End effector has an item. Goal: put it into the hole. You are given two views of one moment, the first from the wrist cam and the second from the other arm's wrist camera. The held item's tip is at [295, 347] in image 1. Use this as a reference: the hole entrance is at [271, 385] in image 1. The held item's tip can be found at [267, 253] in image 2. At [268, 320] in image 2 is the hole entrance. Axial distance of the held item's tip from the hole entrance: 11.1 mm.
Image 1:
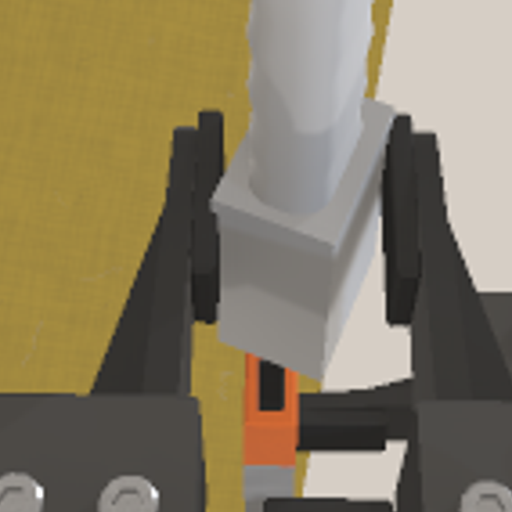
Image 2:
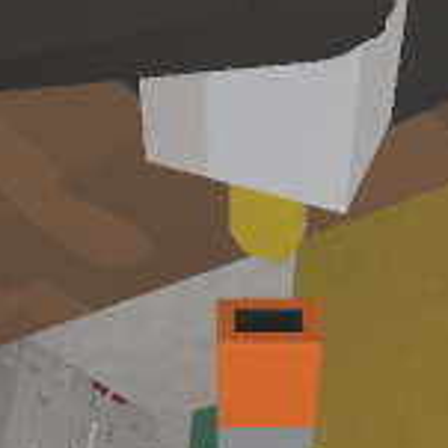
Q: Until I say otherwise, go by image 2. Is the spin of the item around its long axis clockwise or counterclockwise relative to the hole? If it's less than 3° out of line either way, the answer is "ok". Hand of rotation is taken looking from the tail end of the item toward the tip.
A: clockwise
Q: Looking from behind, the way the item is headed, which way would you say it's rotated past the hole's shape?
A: Clockwise.
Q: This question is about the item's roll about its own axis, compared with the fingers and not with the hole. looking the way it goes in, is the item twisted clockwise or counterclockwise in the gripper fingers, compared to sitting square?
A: clockwise
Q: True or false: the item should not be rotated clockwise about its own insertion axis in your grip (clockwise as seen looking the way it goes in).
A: True
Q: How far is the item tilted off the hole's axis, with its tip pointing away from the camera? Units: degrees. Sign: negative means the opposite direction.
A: 0
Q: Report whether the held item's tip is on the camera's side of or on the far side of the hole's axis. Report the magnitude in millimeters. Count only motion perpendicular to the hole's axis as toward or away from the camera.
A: 2.6 mm to the camera's side
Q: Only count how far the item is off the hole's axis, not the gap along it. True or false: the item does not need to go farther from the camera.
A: False
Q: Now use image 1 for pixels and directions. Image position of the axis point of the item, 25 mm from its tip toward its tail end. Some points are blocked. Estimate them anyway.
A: [301, 231]
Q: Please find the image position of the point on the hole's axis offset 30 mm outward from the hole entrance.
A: [274, 259]
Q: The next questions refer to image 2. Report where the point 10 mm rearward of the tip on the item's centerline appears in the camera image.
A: [270, 158]
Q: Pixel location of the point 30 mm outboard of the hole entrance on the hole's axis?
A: [278, 36]
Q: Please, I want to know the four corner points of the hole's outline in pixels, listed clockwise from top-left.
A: [235, 309], [300, 309], [301, 330], [236, 330]
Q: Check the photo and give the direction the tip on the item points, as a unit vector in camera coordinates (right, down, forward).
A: [-0.01, 0.64, 0.77]
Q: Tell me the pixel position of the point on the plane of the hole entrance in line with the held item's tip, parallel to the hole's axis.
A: [264, 340]
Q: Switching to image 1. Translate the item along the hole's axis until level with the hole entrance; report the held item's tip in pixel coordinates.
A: [292, 389]
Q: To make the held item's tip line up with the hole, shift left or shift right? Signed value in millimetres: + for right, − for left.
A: -2.6
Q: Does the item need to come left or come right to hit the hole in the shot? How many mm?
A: Left, 2.6 mm
